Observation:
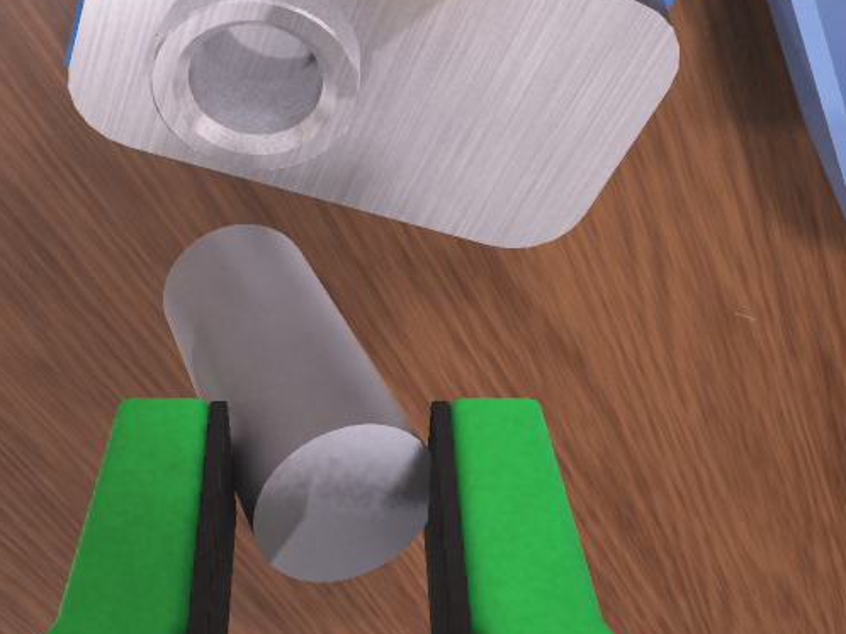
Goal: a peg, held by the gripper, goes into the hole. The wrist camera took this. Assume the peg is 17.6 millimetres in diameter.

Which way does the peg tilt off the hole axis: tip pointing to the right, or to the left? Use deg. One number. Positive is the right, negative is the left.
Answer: -17
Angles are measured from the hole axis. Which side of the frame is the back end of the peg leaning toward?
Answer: Right
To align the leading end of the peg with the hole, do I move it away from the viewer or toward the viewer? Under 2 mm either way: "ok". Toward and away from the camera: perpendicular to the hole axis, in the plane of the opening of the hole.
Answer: toward
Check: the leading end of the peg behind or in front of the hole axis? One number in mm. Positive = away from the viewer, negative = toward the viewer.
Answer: 4.6
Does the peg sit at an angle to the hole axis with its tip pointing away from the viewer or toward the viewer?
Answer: away
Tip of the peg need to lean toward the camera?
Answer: Yes
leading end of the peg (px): (237, 291)
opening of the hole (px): (254, 90)
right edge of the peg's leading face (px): (307, 288)
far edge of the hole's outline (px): (248, 143)
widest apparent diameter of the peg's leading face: 150 px
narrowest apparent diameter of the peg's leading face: 125 px
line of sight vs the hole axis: 37°
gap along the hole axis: 33.1 mm
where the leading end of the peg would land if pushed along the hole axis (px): (256, 118)
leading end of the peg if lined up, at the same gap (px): (234, 263)
